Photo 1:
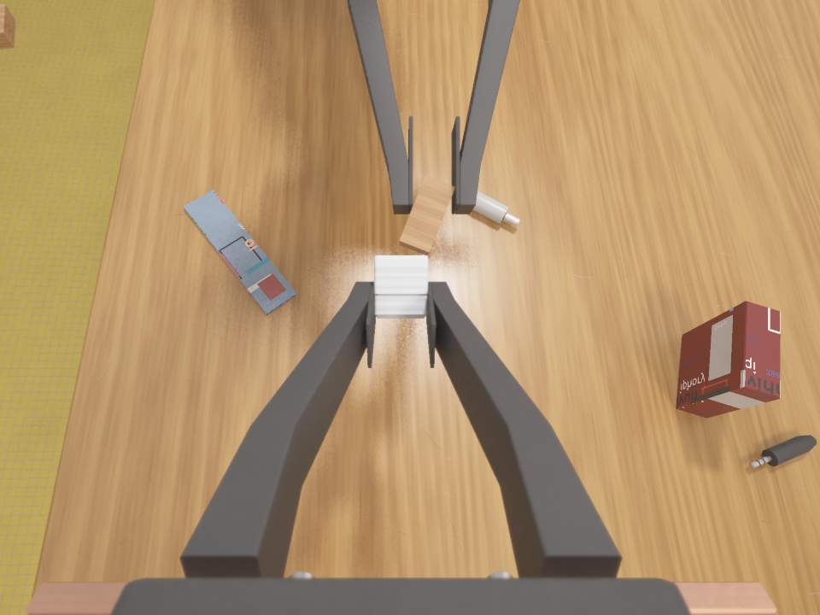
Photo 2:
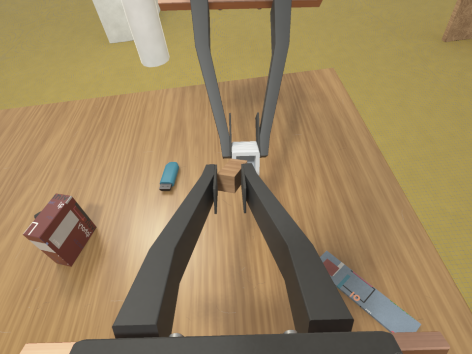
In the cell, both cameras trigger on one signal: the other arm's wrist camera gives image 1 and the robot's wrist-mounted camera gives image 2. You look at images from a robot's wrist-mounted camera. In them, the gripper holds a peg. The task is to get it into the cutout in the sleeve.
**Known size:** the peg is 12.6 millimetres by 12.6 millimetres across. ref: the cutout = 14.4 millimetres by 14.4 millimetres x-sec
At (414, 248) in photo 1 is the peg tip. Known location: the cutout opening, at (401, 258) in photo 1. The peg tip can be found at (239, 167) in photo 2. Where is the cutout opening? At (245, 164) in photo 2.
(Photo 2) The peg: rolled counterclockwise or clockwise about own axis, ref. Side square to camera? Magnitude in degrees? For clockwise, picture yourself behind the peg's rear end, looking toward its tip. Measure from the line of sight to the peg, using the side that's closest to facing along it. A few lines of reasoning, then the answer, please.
Across its tip, its midline runs from (231, 166) to (247, 168)
Square to the camera, that would run from (232, 162) to (245, 172)
So it's rolled about 36° counterclockwise
Final answer: 36 degrees counterclockwise

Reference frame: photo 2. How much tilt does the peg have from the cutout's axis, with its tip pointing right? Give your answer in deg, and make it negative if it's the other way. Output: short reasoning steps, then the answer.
Tip at (239, 167)
20 mm back along its center line: (229, 179)
If it were straight, that would be at (240, 179)
The difference has a component of 10.6 px left
At about 1.45 px/mm, that's 10.6 / 1.45 = 7.3 mm
Its rear end leans asin(7.3 / 20) = 21° that way, so its tip points right
Final answer: 21

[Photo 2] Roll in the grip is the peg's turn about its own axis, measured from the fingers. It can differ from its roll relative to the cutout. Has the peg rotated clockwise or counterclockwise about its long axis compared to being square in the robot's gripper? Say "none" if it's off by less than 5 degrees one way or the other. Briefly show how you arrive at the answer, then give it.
Across its tip, its midline runs from (231, 166) to (247, 168)
Square in the fingers, that would run from (231, 166) to (247, 168)
So it's rolled about 0°
Final answer: none

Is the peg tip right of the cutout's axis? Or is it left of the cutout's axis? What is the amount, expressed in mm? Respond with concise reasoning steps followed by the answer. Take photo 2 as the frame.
Tip at (239, 167), cutout at (245, 164)
Gap along the axis ≈ 4.1 mm
Pushed straight in, it lands at (239, 165)
Its miss has a component of 6.9 px left
Scale that way ≈ 1.32 px/mm
Offset = 6.9 / 1.32 = 5.2 mm
Final answer: 5.2 mm left
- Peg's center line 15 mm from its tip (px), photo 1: (427, 213)
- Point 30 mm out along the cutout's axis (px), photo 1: (401, 184)
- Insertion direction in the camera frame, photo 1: [0.00, 1.00, -0.02]
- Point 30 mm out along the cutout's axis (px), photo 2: (248, 183)
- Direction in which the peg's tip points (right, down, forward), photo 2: [0.35, -0.43, 0.83]
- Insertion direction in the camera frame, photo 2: [-0.02, -0.46, 0.89]
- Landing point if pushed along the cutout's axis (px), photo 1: (414, 258)
